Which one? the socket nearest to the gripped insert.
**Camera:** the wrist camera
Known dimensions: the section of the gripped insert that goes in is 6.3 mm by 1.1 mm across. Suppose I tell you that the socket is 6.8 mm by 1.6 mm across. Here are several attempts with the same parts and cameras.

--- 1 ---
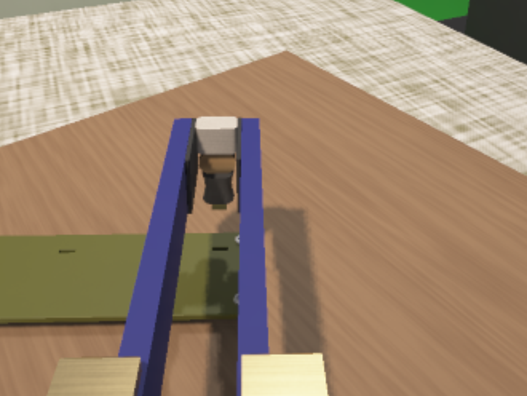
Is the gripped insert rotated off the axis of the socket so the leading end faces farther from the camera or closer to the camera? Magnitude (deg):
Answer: 0°
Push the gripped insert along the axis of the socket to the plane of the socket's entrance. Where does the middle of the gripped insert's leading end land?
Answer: (220, 248)

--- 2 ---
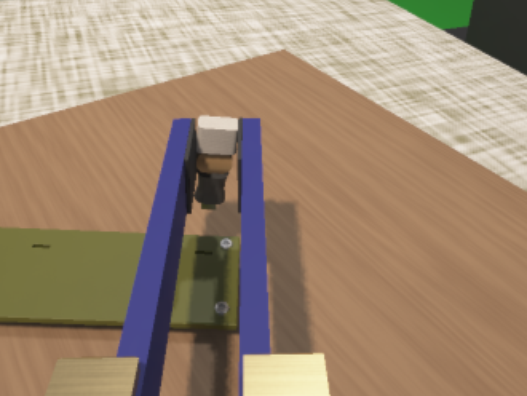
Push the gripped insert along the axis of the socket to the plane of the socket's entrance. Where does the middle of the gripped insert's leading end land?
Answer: (207, 232)

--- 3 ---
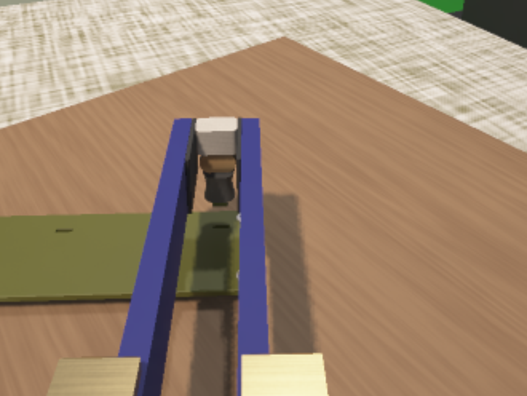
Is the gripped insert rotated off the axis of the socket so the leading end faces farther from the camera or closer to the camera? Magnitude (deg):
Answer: farther, 4°
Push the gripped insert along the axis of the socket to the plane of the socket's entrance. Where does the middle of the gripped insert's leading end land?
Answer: (220, 220)

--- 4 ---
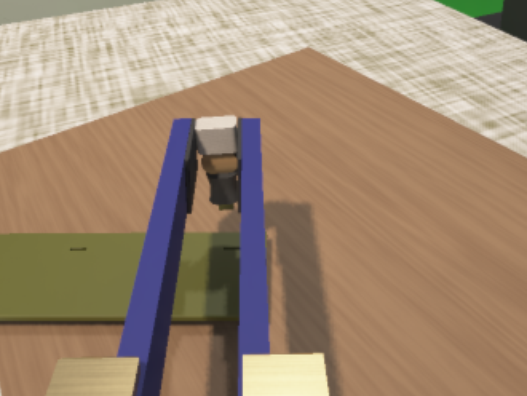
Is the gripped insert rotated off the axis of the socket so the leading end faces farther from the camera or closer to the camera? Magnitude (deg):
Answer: 0°
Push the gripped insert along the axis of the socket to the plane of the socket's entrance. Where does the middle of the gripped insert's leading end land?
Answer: (229, 239)

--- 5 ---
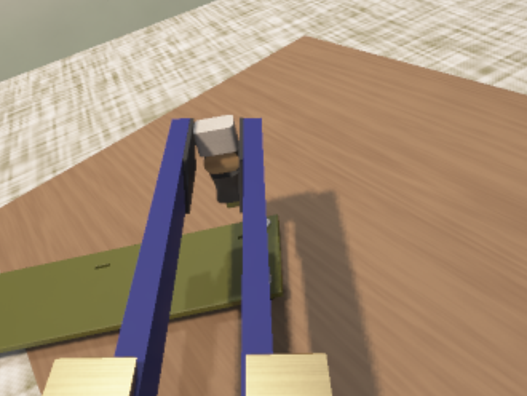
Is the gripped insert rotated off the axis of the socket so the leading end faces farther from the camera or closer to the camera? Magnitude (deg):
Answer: farther, 4°
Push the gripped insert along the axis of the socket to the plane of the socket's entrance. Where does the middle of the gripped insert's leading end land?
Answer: (245, 238)
